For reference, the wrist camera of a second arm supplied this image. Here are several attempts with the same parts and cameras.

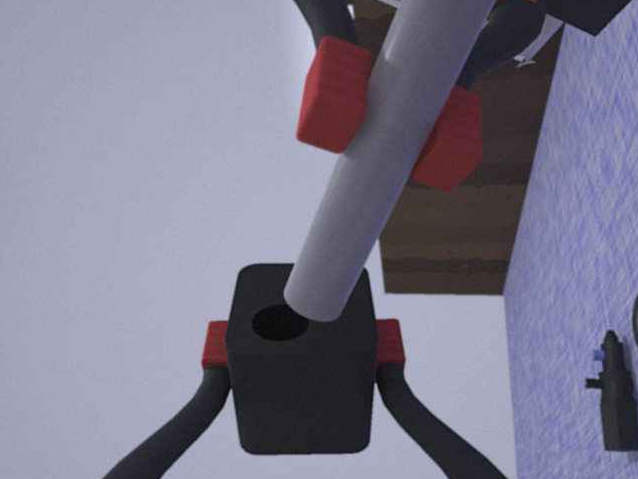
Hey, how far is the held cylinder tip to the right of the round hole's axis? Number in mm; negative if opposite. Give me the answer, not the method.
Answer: +7.2
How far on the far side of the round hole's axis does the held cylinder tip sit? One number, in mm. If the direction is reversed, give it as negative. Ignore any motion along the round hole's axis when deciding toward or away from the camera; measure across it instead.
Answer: -6.9
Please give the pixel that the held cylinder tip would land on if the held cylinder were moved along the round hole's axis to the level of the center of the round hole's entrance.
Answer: [313, 340]

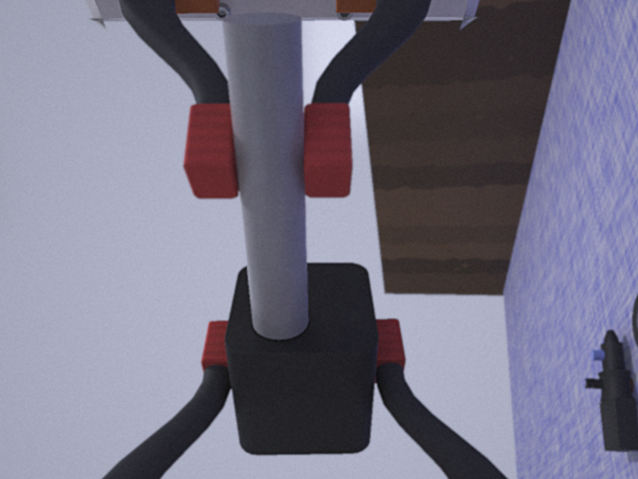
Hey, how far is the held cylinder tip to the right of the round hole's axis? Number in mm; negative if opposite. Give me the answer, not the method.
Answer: 0.0
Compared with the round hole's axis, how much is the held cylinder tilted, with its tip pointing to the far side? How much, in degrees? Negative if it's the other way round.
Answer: 0
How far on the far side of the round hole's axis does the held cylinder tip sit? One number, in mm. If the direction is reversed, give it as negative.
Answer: 0.0
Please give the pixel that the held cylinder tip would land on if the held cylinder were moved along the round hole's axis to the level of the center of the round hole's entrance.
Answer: [280, 321]

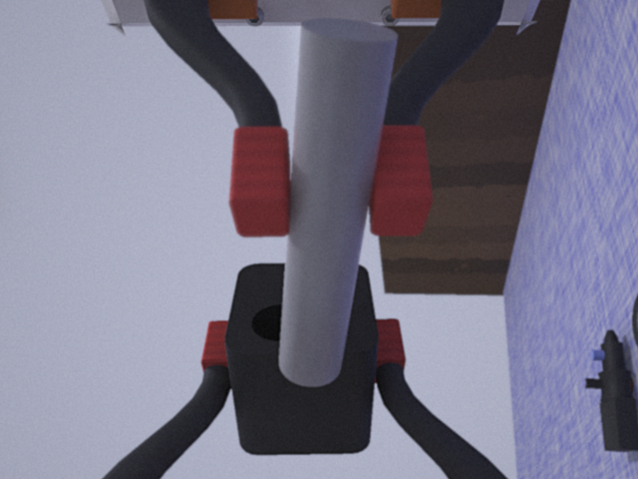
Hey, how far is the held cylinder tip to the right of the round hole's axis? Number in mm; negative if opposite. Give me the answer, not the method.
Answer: +6.0
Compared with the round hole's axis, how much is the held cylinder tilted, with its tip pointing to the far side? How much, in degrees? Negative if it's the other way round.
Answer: +3
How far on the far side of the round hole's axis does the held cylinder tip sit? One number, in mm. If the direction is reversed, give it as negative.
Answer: -16.1
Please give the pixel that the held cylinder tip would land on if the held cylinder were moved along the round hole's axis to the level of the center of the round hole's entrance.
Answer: [310, 369]

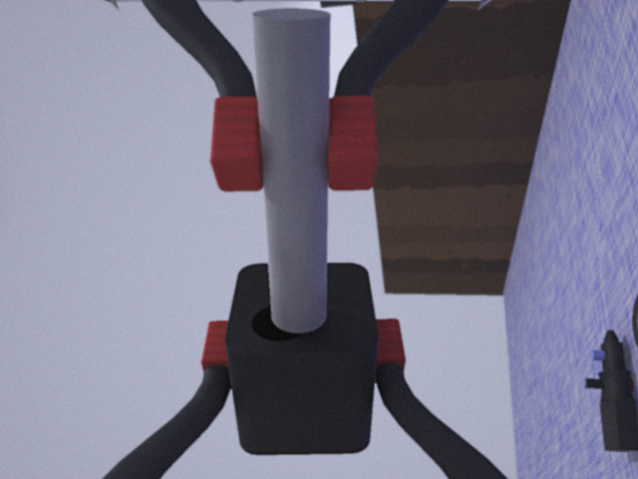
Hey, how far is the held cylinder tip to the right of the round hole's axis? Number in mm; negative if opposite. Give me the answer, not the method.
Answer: +4.3
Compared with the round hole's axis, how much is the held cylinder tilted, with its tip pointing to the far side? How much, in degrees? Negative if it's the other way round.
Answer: 0
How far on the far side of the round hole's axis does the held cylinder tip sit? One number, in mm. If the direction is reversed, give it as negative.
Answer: +1.4
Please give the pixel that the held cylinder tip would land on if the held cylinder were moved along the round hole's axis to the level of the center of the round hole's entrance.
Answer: [299, 317]

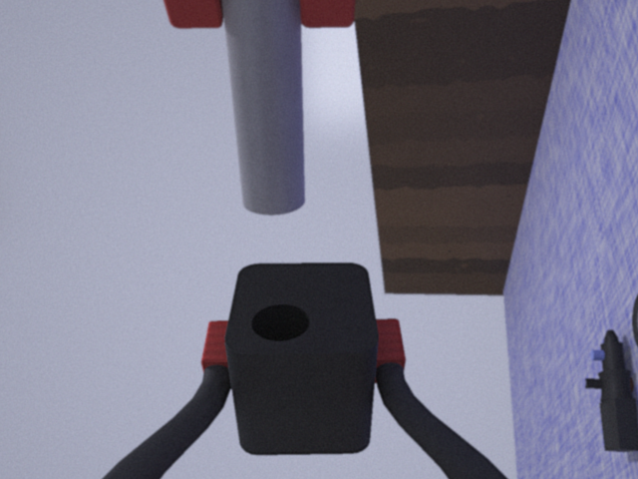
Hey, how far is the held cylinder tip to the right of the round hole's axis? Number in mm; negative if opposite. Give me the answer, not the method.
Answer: +0.1
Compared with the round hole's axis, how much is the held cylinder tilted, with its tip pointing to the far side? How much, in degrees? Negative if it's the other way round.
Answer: 0
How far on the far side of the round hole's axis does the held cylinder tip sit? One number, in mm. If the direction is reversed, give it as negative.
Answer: +2.8
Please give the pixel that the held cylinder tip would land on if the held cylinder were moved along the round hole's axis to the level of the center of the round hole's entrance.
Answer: [280, 314]

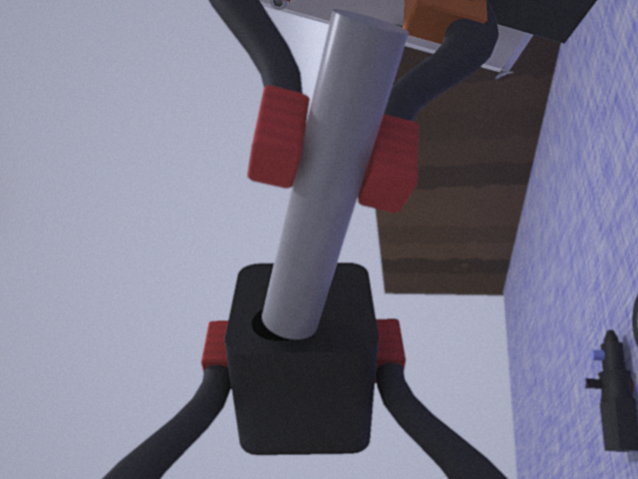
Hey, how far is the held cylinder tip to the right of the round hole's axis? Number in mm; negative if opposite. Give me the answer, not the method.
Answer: +2.1
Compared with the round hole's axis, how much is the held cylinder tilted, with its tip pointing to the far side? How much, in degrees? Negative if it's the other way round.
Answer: 0
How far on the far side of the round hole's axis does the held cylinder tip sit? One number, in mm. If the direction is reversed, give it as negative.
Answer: -1.8
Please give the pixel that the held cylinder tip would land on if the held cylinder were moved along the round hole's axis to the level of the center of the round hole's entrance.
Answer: [290, 326]

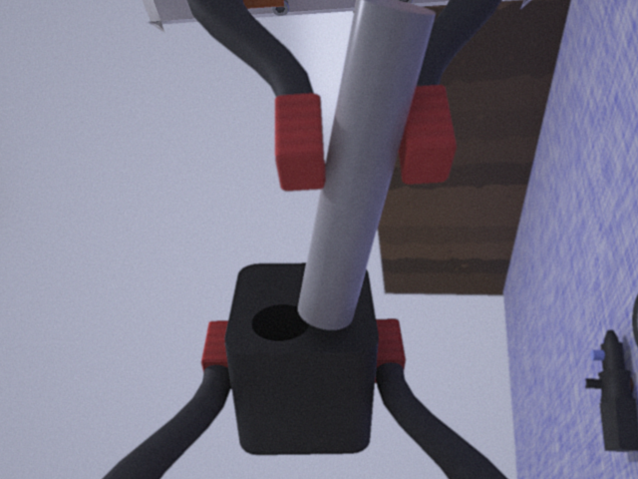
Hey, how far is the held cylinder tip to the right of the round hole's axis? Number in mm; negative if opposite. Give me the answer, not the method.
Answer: +10.3
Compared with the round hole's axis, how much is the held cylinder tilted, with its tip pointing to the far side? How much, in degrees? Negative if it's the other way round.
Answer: +1
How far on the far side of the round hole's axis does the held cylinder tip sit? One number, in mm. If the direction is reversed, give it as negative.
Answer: -0.6
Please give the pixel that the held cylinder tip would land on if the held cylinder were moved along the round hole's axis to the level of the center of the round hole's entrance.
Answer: [325, 322]
